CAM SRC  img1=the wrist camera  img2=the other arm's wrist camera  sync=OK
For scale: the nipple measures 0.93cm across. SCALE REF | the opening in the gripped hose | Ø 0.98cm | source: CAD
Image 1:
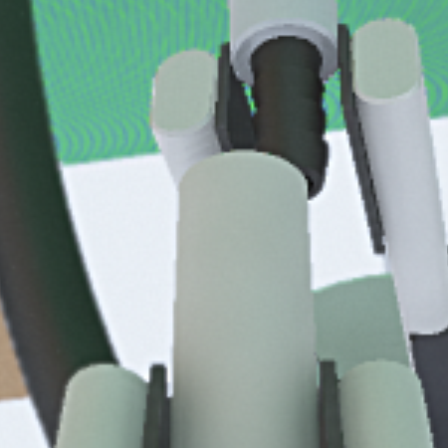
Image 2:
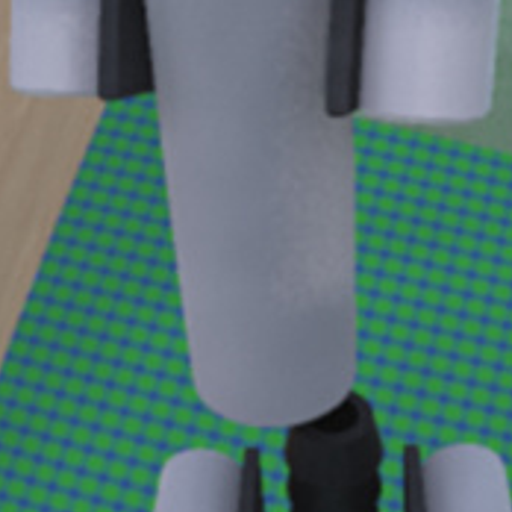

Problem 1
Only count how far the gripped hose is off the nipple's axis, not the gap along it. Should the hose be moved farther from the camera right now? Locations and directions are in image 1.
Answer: Yes
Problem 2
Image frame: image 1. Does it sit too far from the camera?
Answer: No.
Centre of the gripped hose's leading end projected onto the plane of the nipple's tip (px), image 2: (275, 388)
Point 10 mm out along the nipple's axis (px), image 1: (297, 257)
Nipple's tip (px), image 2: (333, 415)
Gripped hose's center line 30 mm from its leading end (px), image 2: (253, 66)
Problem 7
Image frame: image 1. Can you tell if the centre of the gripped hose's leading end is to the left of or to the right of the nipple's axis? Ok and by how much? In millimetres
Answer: Left, 5.8 mm
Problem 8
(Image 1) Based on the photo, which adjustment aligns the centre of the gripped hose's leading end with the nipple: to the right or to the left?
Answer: Right
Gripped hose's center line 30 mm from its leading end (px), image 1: (244, 434)
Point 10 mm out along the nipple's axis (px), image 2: (332, 329)
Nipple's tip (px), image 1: (293, 185)
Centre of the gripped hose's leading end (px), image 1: (242, 189)
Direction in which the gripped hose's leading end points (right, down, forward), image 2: [0.00, 0.79, 0.61]
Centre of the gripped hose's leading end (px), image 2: (274, 371)
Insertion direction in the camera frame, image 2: [-0.01, 0.78, 0.62]
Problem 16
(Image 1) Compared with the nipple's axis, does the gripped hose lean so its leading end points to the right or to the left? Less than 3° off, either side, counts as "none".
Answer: none
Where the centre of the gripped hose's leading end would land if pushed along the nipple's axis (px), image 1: (242, 174)
